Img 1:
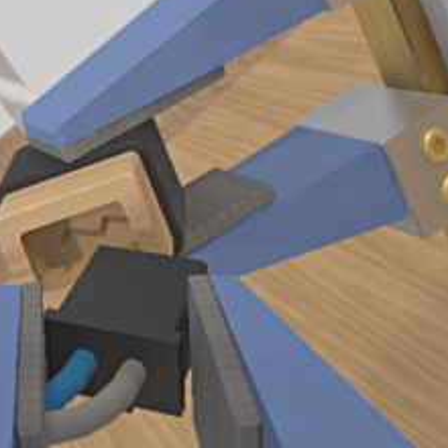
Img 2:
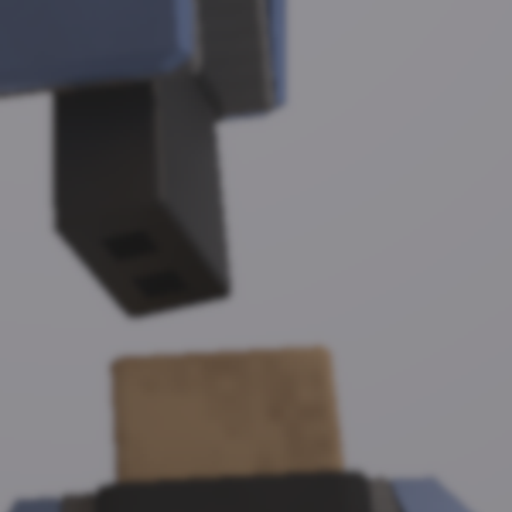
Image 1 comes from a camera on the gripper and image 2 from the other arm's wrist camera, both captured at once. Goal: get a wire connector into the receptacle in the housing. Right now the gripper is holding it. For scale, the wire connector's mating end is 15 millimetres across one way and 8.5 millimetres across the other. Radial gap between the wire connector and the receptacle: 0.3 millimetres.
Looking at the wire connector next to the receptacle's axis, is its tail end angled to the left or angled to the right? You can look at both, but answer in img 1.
left

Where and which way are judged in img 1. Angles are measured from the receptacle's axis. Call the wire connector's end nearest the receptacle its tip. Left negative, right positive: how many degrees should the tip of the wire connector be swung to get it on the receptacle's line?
-13°

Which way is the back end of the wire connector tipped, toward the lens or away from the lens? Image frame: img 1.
Away from the lens

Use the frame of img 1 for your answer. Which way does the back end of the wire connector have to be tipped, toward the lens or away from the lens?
Toward the lens

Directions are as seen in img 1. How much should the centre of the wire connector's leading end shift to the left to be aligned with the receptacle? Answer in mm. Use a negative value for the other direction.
+10

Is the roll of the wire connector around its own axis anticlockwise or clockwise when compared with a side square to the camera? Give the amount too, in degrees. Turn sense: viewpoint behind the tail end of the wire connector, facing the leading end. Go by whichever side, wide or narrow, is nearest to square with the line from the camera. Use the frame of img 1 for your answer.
anticlockwise, 27°

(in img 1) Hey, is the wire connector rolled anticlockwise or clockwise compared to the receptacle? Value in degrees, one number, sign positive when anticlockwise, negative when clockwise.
-20

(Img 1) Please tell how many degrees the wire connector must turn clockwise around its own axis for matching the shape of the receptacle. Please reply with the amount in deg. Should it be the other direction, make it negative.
-20
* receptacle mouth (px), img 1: [80, 247]
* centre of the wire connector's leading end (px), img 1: [153, 281]
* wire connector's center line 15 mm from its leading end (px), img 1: [116, 352]
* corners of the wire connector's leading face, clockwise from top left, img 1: [97, 242], [208, 259], [210, 321], [101, 302]
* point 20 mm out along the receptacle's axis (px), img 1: [60, 325]
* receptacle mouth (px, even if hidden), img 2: [215, 379]
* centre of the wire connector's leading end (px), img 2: [145, 265]
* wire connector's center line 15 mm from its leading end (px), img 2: [135, 87]
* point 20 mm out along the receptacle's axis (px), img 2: [194, 116]
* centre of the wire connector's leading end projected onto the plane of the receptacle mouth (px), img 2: [151, 357]
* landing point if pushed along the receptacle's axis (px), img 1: [155, 258]

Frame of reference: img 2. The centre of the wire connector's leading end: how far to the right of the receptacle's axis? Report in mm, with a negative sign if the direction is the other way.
-4

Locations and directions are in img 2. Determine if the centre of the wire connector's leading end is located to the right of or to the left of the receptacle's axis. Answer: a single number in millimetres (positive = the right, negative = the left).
-4

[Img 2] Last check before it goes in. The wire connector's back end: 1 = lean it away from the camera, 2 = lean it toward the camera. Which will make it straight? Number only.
2

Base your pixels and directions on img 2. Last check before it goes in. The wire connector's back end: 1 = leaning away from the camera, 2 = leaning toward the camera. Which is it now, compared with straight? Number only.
1
